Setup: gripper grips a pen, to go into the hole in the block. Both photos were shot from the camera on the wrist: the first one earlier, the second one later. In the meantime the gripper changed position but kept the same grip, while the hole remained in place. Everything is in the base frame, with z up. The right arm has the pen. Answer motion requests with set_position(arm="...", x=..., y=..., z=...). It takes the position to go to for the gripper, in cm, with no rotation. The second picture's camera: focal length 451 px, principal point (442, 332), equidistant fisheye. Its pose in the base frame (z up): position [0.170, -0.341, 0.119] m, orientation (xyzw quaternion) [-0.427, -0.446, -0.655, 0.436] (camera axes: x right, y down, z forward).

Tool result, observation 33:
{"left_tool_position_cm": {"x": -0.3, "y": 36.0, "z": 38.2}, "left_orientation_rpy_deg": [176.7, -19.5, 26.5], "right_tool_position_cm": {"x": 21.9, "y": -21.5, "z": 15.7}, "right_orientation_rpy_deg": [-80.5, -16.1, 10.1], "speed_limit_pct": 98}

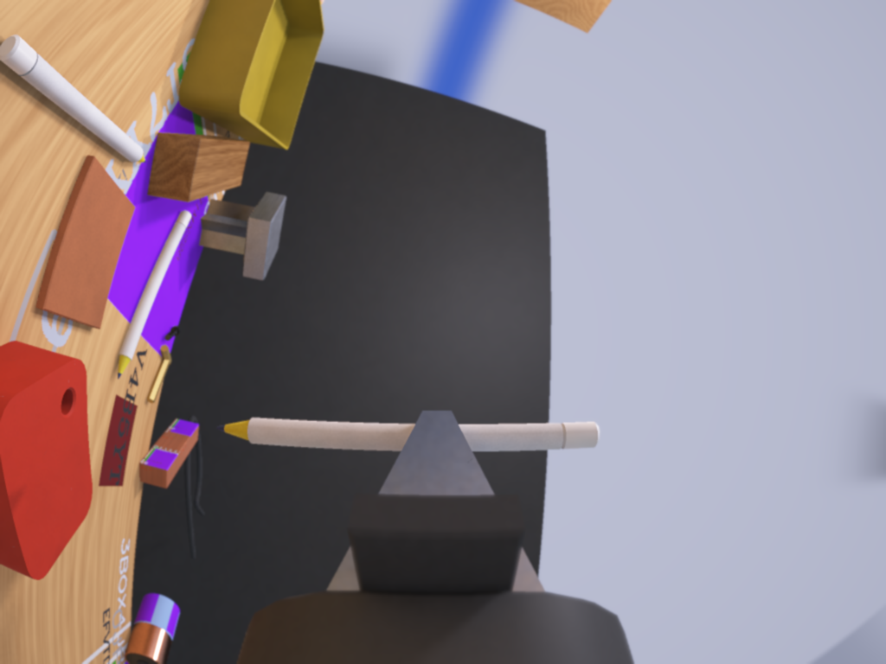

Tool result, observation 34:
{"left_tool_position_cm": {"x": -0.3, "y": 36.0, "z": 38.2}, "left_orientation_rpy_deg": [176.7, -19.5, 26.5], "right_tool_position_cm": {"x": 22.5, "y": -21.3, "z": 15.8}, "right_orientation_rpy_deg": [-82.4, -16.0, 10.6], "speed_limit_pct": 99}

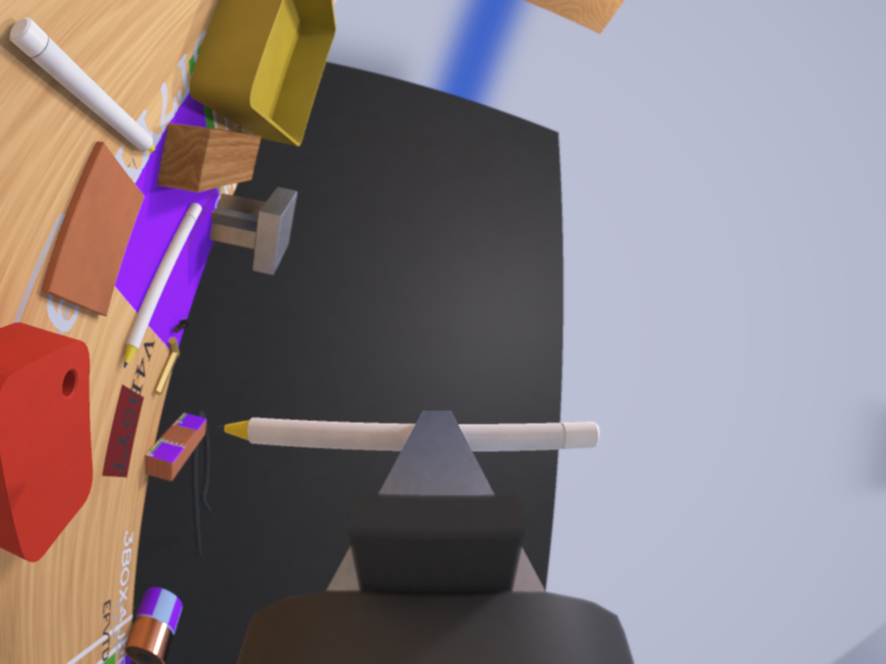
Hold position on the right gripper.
set_position(arm="right", x=22.5, y=-21.3, z=15.8)
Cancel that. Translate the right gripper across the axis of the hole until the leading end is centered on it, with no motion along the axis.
set_position(arm="right", x=22.1, y=-21.9, z=15.8)
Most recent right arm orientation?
[-82.4, -16.0, 10.6]
